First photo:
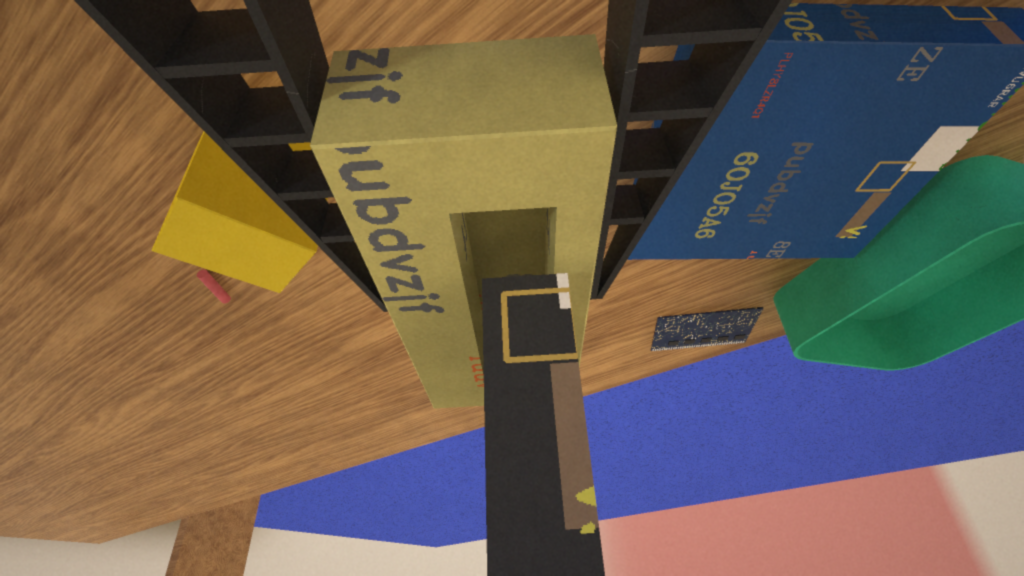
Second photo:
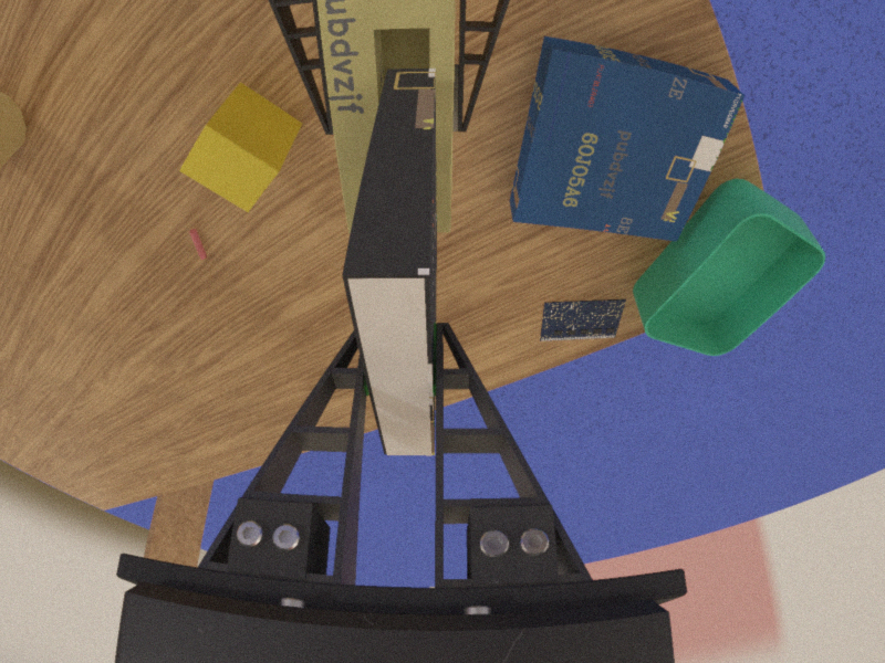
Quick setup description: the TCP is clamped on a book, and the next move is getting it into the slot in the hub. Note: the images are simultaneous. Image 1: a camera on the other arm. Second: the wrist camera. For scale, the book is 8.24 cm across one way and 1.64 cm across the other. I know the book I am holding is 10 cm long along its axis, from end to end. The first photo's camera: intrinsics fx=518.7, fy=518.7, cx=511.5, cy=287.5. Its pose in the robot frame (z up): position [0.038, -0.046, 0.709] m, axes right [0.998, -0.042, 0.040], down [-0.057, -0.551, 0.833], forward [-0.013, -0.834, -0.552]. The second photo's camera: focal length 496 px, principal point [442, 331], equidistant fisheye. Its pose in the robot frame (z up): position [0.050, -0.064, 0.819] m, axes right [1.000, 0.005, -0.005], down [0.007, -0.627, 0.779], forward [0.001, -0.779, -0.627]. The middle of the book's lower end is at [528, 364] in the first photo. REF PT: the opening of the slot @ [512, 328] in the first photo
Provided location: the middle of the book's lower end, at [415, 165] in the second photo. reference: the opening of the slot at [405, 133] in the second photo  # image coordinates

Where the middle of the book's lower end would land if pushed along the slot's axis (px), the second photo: [415, 160]
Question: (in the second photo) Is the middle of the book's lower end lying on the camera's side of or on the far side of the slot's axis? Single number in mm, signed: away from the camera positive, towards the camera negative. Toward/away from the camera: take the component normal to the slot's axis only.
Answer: 11.8
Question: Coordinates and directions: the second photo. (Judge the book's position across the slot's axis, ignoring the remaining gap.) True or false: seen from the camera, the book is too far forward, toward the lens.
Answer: False
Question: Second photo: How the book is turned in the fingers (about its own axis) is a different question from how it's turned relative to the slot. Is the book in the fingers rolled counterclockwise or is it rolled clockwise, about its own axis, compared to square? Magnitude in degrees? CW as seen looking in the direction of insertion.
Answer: 0°
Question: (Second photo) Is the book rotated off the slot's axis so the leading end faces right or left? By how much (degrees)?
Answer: 0°
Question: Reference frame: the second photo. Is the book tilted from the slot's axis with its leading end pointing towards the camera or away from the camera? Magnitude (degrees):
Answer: 1° towards
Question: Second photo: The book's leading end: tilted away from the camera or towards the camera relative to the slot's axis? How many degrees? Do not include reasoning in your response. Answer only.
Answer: 1° towards
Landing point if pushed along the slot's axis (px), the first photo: [527, 350]
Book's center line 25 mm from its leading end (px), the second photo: [412, 204]
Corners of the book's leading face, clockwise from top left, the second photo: [387, 69], [435, 68], [436, 243], [400, 243]
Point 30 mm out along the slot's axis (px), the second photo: [400, 175]
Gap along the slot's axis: 4.1 mm
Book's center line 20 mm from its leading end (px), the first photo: [534, 441]
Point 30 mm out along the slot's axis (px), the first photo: [519, 452]
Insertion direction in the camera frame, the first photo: [-0.04, -0.83, 0.55]
